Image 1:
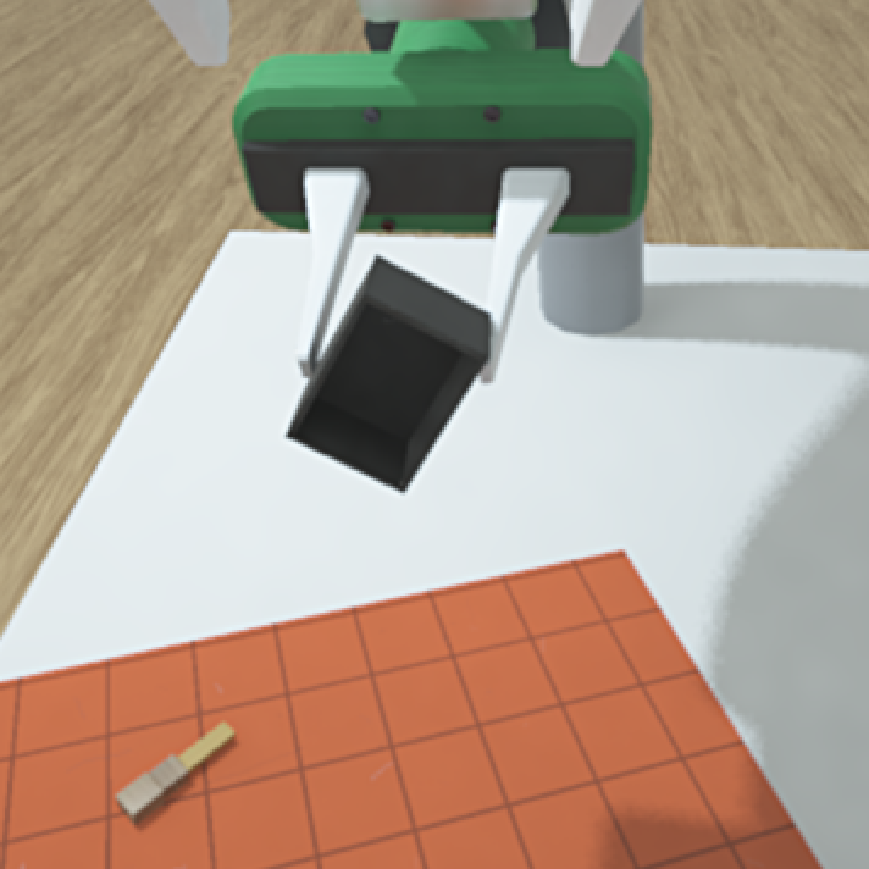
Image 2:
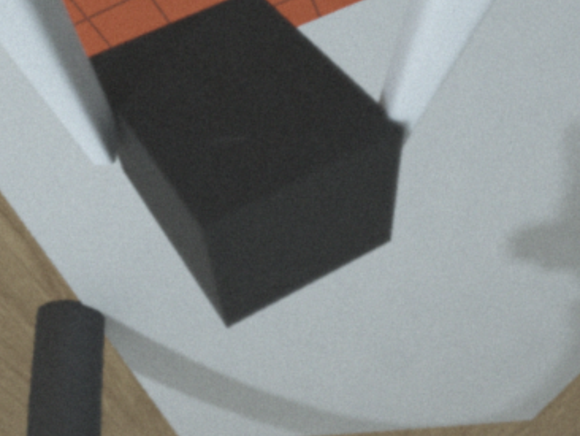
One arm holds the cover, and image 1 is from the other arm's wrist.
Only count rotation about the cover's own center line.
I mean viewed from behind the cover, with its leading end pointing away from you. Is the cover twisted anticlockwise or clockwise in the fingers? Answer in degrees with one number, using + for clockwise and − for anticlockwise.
-30
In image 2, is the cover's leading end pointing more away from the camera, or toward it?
away
